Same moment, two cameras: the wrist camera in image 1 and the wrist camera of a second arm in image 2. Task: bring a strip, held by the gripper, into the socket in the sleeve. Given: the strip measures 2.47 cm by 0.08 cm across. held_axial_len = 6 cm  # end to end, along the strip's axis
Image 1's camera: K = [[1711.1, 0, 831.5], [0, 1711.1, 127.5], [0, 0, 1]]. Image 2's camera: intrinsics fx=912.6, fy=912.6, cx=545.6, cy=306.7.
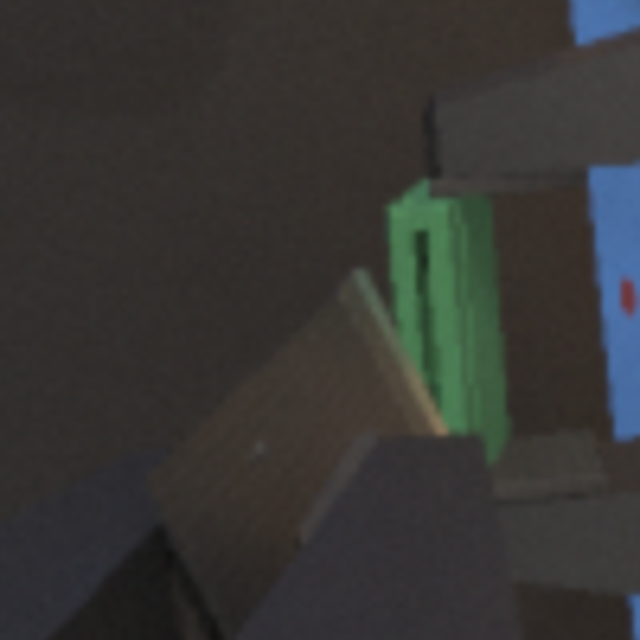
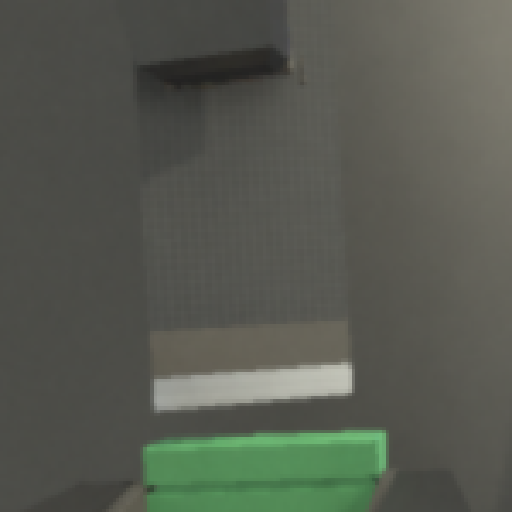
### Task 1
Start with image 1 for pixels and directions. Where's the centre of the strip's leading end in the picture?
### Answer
x=419, y=384
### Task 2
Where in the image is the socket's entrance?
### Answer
x=428, y=359
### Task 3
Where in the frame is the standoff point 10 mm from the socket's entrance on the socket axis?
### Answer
x=405, y=387
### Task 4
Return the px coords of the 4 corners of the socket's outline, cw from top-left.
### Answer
x=411, y=232, x=424, y=231, x=445, y=483, x=432, y=484
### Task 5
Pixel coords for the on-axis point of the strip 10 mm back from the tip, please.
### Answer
x=399, y=415
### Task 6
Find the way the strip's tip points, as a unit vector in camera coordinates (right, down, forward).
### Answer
[-0.06, -0.13, 0.99]
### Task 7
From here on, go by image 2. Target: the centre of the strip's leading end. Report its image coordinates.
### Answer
x=256, y=401
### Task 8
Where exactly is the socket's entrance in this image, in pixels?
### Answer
x=267, y=438
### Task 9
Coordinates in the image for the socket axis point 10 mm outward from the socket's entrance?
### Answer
x=264, y=362
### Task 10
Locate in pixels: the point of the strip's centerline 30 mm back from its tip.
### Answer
x=244, y=171
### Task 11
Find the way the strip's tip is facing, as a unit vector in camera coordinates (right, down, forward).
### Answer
[0.04, 1.00, 0.06]
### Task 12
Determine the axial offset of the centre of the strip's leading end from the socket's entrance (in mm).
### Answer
5.0 mm
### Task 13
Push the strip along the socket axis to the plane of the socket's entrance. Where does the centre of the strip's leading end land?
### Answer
x=258, y=439
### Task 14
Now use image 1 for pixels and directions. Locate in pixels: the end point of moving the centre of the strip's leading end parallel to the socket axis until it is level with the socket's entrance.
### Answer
x=430, y=370
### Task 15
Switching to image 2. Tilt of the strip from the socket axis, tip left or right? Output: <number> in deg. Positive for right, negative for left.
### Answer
0.6
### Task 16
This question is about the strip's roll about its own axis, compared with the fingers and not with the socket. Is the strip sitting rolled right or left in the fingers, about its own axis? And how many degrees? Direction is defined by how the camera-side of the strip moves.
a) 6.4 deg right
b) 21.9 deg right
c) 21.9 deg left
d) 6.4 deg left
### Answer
b
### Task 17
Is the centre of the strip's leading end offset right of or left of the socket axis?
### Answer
Left
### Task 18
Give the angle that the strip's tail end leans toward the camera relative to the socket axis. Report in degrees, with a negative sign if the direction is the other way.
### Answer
2.0
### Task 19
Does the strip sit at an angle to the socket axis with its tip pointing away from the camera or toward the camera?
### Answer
Away
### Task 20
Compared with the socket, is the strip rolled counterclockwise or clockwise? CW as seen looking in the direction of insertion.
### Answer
Counterclockwise
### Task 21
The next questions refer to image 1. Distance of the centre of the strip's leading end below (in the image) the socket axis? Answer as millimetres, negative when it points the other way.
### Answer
1.1
